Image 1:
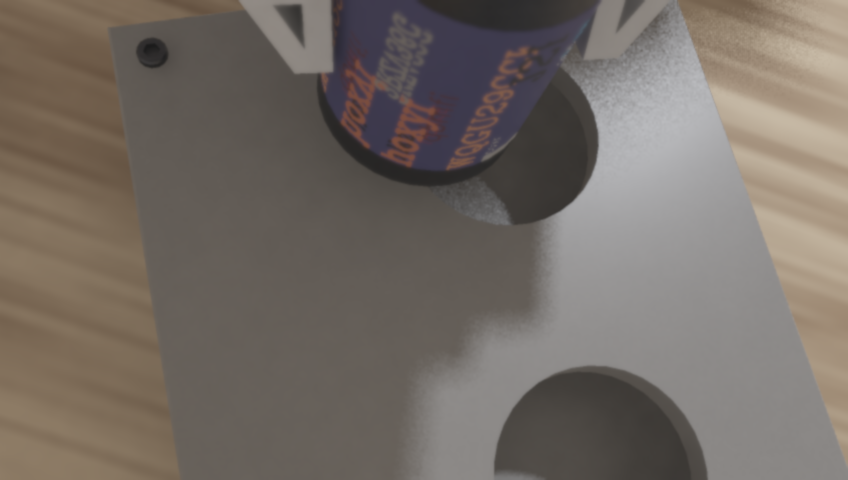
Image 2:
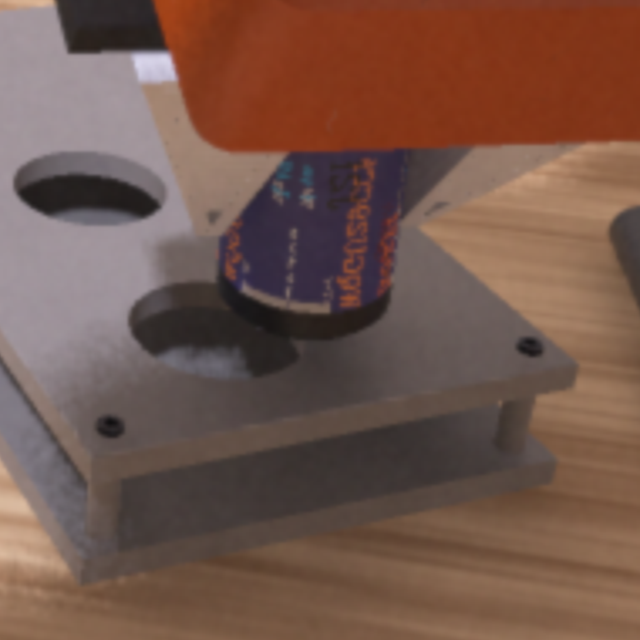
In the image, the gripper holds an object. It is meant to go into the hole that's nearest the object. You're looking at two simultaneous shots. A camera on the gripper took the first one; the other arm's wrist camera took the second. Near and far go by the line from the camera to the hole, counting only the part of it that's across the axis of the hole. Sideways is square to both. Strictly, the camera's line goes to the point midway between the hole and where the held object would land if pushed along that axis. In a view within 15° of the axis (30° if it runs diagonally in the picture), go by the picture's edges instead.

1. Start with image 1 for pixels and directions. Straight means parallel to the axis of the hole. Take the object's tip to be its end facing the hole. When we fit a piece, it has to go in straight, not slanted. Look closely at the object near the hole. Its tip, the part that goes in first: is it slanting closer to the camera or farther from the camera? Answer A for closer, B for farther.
A
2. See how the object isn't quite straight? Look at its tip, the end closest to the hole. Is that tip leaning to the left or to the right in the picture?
Left
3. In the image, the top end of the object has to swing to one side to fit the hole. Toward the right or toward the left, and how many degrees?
Toward the left, 2°
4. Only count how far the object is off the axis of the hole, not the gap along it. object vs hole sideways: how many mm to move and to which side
12.7 mm, right
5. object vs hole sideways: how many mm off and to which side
12.7 mm, left
